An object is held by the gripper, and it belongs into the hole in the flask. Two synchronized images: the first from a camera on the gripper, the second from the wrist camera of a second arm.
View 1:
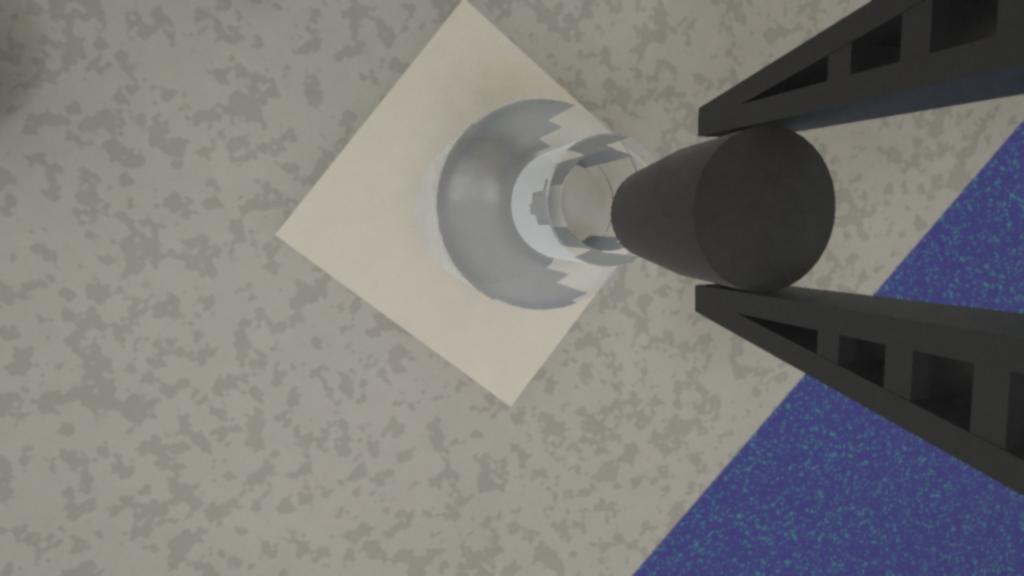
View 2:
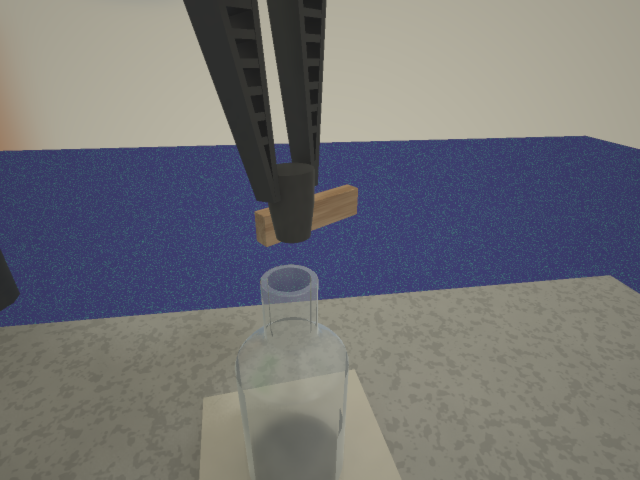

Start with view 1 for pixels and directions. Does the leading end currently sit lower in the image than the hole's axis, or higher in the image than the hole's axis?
lower
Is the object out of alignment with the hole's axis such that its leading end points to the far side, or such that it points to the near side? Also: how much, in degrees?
near side, 2°
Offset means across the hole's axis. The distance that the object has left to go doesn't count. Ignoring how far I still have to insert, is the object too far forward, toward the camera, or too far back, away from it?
It's too far forward.
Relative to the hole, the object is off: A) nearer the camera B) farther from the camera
A
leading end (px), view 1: [652, 213]
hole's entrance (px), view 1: [609, 200]
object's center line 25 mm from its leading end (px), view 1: [754, 210]
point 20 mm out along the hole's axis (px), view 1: [658, 196]
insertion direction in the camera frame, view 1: [-0.22, -0.10, 0.97]
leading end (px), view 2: [293, 235]
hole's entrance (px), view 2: [289, 279]
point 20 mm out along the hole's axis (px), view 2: [287, 236]
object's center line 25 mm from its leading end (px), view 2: [289, 174]
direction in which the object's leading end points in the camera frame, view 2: [0.03, 0.90, 0.44]
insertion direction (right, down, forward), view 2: [-0.01, 0.89, 0.46]
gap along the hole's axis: 19.6 mm
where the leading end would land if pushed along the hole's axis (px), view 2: [294, 277]
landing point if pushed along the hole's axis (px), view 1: [605, 214]
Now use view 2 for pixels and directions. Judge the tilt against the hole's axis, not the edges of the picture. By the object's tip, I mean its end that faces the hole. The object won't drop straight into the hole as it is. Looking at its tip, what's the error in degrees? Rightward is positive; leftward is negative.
+2°
